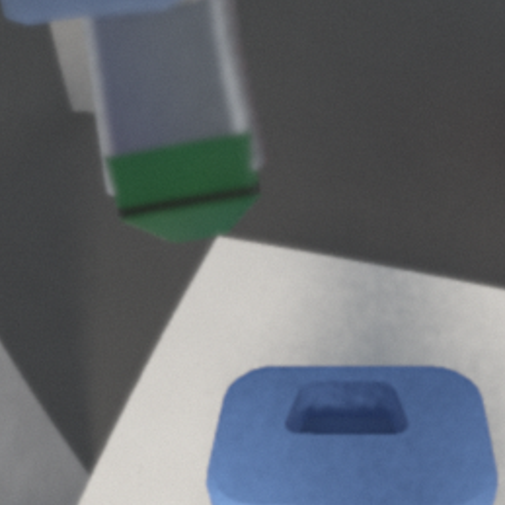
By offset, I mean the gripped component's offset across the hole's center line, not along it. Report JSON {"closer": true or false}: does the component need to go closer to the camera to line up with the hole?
{"closer": false}
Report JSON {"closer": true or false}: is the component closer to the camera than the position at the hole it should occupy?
{"closer": true}
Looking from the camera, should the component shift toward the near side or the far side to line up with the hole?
Far side
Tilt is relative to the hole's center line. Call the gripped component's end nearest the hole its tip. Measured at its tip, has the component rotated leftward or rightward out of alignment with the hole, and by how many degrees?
Rightward, 5°
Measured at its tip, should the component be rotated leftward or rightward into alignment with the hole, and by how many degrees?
Leftward, 5°
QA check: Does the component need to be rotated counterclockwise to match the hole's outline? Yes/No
No
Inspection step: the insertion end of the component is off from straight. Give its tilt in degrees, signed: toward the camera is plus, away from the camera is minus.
6°
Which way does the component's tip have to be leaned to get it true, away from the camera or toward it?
Away
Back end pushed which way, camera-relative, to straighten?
Toward the camera.
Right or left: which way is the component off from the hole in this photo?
It's off to the left.
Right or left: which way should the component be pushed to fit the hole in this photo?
It should be pushed to the right.
